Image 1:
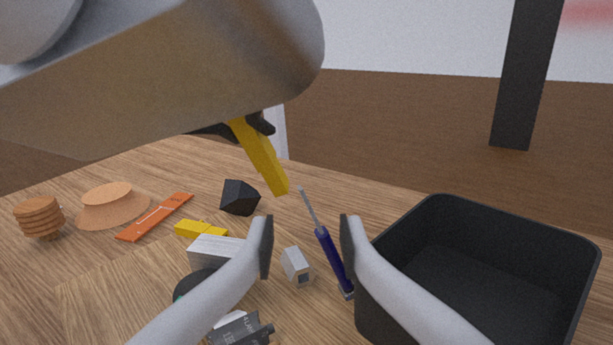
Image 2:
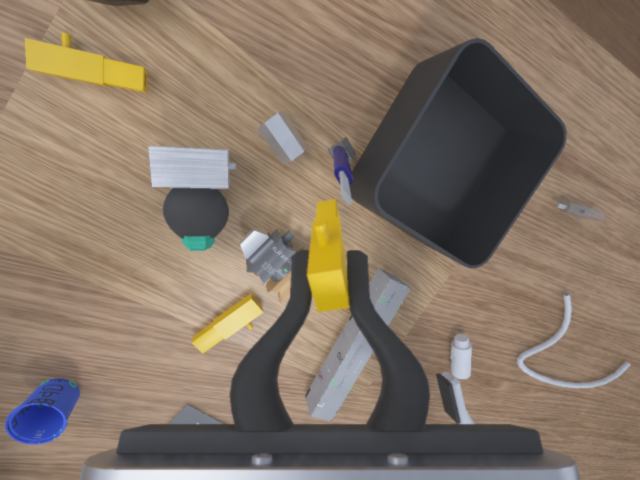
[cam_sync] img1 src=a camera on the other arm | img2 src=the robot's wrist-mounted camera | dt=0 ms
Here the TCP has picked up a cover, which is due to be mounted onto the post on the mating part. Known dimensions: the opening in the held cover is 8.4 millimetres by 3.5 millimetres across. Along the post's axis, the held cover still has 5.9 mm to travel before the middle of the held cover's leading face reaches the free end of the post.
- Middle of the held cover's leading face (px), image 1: (282, 188)
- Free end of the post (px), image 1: (299, 187)
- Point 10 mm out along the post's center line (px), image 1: (294, 175)
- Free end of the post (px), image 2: (346, 198)
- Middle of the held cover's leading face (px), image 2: (329, 213)
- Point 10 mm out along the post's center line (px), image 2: (347, 205)
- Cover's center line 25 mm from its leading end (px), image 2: (329, 238)
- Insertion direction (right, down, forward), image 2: [0.00, -0.45, 0.90]
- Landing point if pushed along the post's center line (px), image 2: (329, 209)
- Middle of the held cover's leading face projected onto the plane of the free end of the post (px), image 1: (285, 195)
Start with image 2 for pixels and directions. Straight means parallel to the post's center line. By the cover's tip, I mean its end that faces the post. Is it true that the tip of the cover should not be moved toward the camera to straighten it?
Yes
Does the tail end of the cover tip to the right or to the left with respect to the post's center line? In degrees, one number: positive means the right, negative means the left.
0
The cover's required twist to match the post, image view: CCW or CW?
CCW
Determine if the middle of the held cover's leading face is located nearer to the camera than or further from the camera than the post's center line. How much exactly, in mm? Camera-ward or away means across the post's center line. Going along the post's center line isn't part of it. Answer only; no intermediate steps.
Further, 5.2 mm
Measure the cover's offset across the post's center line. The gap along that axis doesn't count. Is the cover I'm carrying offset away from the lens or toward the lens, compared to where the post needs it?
It's offset away from the lens.
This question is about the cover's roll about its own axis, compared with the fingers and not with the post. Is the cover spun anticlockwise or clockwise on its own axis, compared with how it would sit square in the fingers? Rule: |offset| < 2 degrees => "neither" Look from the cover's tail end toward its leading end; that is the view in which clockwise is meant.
Anticlockwise
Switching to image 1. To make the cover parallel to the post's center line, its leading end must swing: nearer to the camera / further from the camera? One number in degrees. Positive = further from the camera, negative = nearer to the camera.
-3
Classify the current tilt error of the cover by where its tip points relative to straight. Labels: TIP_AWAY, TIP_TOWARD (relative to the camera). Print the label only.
TIP_AWAY
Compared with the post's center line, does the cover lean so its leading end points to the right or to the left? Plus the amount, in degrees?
Right, 2 degrees
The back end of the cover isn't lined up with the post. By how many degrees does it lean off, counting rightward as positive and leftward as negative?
-2°
